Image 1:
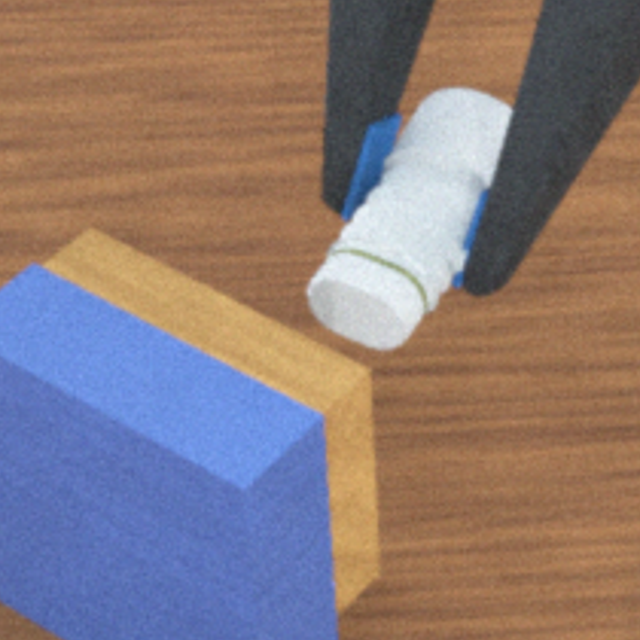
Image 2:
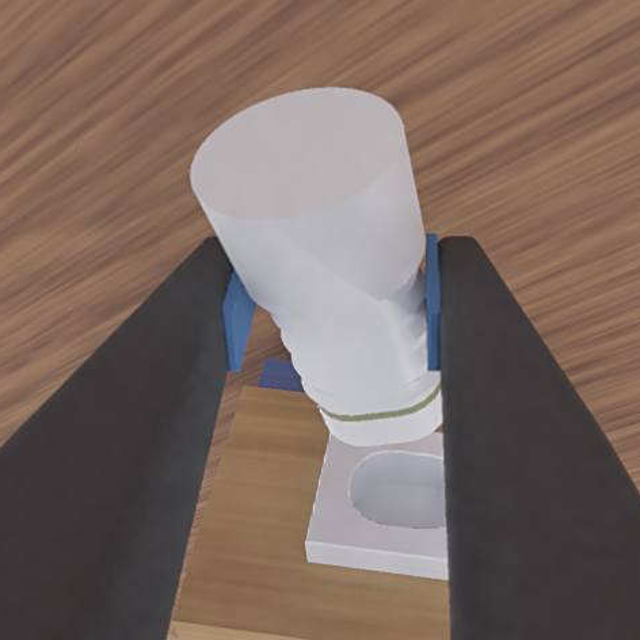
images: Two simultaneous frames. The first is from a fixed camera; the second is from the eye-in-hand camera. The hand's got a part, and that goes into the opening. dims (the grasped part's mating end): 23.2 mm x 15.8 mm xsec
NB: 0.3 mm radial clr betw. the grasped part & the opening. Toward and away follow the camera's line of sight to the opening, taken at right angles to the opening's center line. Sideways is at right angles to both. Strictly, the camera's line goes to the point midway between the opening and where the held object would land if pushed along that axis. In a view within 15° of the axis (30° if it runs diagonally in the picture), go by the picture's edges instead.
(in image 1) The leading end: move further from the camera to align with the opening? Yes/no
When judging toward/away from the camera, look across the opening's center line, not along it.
No
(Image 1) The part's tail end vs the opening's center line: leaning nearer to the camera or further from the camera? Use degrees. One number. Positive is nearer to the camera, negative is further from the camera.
-7
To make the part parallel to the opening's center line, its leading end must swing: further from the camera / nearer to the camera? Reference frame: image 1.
Further
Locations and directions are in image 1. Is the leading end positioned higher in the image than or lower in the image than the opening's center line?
Higher
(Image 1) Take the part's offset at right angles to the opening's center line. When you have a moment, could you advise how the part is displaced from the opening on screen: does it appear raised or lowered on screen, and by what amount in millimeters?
Raised, 3 mm
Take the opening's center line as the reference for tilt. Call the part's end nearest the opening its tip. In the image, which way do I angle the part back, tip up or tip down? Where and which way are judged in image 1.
Tip up
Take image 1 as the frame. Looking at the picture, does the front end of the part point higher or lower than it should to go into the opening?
lower
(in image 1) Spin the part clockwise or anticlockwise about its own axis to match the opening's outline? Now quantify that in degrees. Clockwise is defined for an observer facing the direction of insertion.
8 degrees clockwise
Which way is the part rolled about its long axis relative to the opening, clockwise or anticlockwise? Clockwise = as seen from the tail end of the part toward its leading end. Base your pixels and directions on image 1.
Anticlockwise
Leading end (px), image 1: (356, 314)
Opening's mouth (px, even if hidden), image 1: (286, 398)
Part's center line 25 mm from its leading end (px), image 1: (408, 240)
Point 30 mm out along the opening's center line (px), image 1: (378, 314)
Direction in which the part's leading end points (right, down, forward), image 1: [-0.42, 0.57, -0.71]
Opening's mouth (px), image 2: (408, 488)
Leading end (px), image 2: (388, 409)
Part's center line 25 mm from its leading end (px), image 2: (356, 319)
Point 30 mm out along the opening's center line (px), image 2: (408, 402)
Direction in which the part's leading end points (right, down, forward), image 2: [0.20, 0.68, 0.71]
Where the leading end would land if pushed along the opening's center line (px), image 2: (390, 487)
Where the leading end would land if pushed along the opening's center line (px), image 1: (272, 390)
